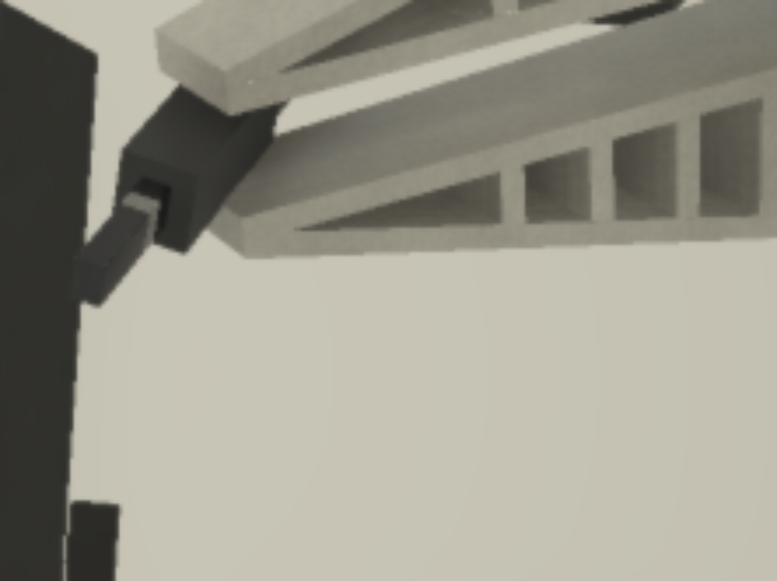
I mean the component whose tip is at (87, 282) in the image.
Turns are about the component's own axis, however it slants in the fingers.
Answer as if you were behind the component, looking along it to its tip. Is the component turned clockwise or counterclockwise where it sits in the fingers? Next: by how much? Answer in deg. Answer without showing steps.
17.5 degrees counterclockwise
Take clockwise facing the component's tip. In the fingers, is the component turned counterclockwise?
No
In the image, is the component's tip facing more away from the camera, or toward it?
Toward
